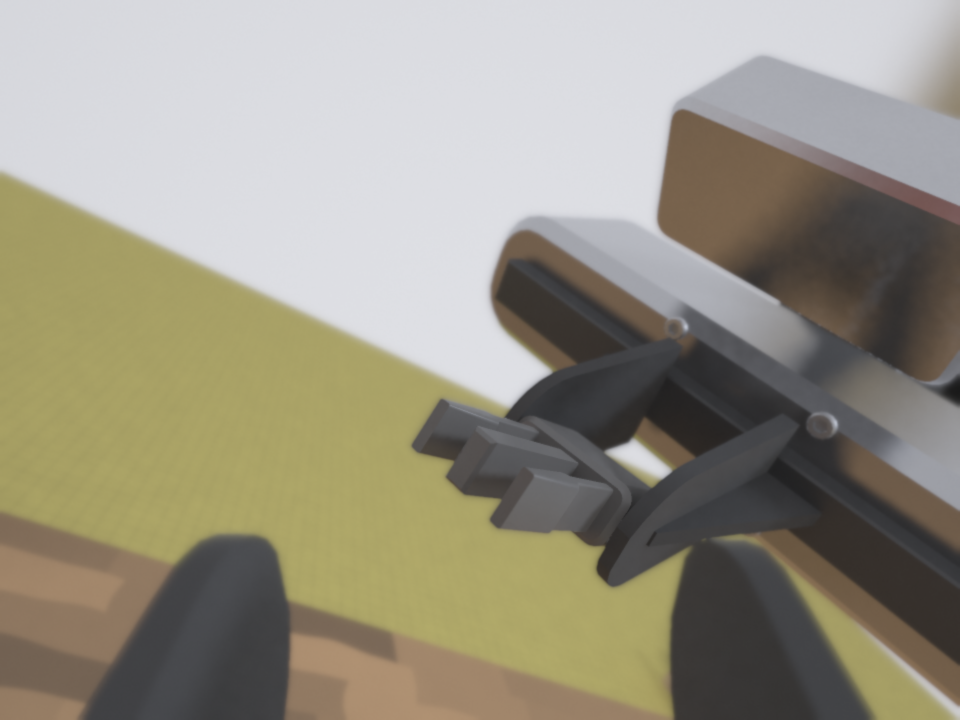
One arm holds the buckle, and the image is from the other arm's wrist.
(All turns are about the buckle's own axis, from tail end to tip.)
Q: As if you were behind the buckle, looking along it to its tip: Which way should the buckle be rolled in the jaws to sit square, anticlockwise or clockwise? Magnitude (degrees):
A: anticlockwise, 4°
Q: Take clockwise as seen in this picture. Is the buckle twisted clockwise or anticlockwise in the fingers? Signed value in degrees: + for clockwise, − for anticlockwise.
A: -4
